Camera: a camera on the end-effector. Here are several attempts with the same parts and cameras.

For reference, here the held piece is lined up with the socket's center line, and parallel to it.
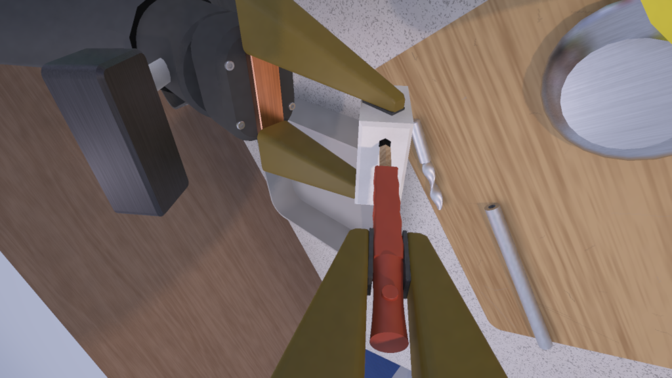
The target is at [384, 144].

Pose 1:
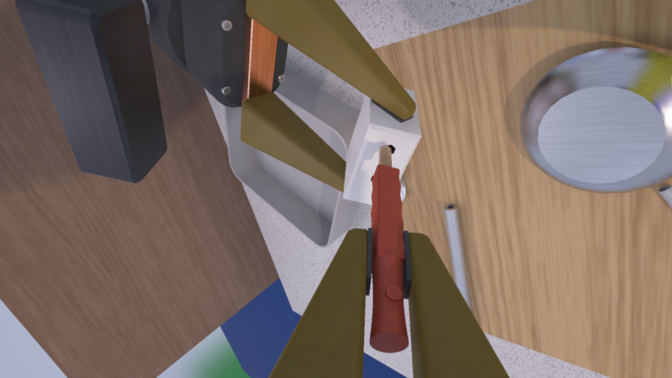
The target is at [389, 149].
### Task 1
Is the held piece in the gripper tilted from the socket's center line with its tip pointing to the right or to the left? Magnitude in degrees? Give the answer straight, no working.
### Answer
0 degrees
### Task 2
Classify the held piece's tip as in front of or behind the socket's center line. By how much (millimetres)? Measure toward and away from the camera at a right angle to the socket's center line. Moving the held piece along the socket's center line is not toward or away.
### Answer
in front, 2.5 mm
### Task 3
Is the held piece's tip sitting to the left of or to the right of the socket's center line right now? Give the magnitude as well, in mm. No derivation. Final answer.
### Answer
left, 1.5 mm
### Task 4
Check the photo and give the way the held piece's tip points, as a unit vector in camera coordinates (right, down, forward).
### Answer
[0.10, -0.63, 0.77]

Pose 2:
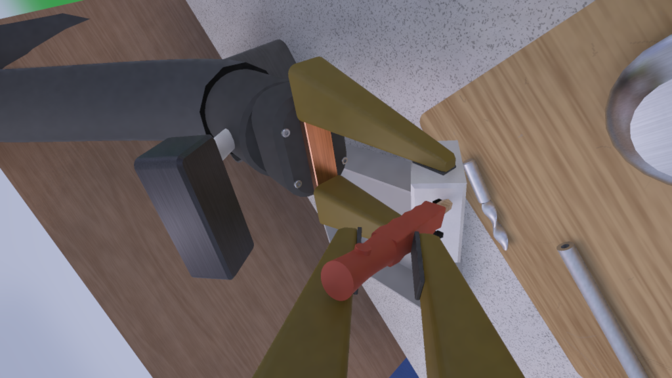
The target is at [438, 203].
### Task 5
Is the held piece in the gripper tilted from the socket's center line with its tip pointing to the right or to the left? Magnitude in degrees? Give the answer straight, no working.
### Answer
right, 19 degrees
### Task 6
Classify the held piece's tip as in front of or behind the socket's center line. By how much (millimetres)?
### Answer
in front, 0.4 mm
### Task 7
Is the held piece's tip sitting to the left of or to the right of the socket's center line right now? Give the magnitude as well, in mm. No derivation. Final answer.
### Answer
right, 2.9 mm
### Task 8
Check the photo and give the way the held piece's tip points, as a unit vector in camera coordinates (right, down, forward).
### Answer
[0.56, -0.17, 0.81]

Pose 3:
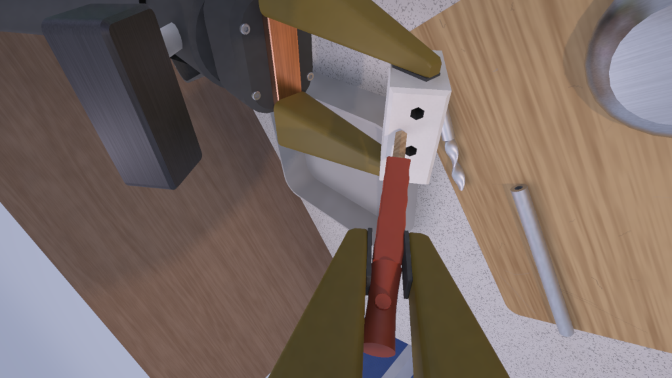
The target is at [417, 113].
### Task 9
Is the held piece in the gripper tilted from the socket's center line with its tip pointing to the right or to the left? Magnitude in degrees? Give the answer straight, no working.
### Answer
right, 4 degrees
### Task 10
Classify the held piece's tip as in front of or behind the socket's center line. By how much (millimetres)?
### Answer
behind, 6.9 mm
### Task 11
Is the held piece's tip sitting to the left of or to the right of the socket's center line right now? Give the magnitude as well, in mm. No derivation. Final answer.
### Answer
left, 5.7 mm
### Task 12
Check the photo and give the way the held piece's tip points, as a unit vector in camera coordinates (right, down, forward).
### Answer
[0.19, -0.73, 0.65]

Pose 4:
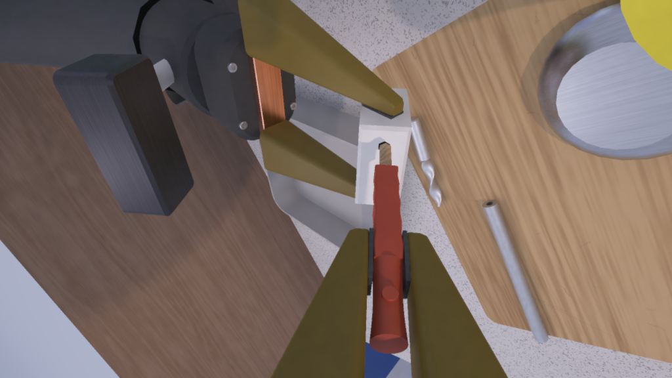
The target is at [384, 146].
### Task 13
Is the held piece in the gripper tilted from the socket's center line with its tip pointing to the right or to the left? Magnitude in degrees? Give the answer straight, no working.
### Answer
0 degrees
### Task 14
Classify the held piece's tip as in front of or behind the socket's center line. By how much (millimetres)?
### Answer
in front, 4.1 mm
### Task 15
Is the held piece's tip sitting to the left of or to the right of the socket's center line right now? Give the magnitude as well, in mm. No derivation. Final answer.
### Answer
right, 0.4 mm
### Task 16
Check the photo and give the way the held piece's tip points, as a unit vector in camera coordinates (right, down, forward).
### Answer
[0.10, -0.64, 0.76]

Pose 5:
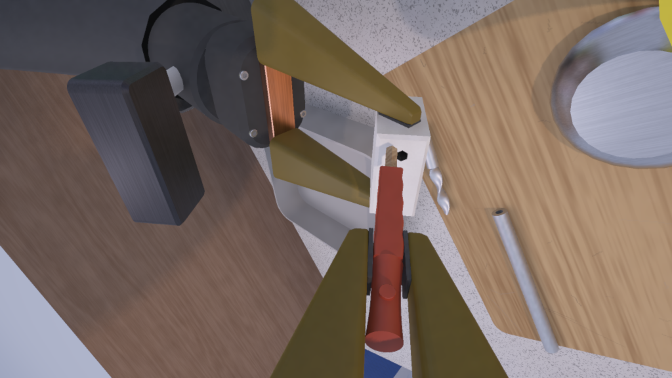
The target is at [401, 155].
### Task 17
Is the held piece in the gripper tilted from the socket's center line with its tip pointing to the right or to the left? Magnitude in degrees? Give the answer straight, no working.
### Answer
right, 3 degrees
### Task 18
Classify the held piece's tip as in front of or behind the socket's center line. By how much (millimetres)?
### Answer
in front, 5.2 mm
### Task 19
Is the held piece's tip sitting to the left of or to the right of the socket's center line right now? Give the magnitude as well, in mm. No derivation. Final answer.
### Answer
left, 3.6 mm
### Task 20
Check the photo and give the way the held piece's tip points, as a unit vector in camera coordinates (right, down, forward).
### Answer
[0.15, -0.62, 0.77]

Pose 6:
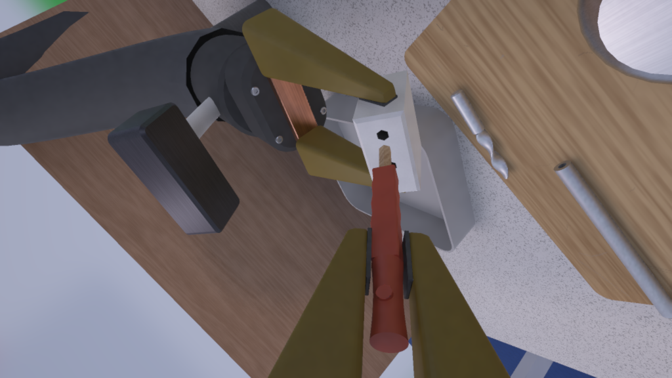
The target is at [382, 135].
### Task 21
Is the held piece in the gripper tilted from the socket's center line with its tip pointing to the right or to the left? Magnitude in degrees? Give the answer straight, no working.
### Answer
left, 5 degrees
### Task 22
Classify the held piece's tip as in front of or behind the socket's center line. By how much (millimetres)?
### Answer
in front, 0.5 mm
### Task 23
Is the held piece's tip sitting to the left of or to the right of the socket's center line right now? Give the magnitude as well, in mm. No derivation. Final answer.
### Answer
right, 1.6 mm
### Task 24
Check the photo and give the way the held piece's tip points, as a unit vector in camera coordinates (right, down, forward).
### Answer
[0.10, -0.63, 0.77]

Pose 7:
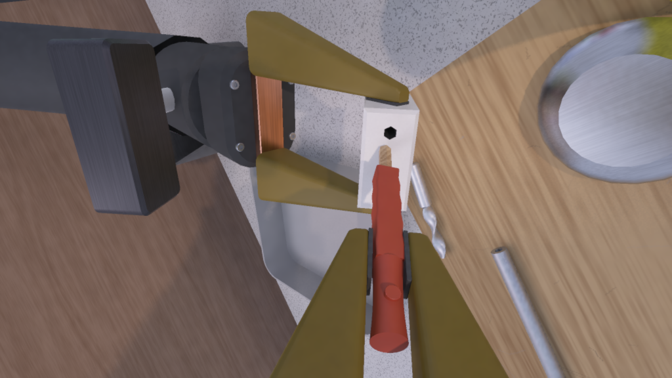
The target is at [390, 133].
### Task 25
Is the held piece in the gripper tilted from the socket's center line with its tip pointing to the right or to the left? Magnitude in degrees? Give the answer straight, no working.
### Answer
right, 3 degrees
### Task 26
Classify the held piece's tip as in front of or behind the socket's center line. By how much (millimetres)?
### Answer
behind, 5.4 mm
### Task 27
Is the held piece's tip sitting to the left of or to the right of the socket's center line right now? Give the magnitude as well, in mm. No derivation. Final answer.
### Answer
left, 2.7 mm
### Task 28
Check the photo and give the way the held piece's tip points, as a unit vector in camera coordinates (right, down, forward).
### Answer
[0.10, -0.63, 0.77]
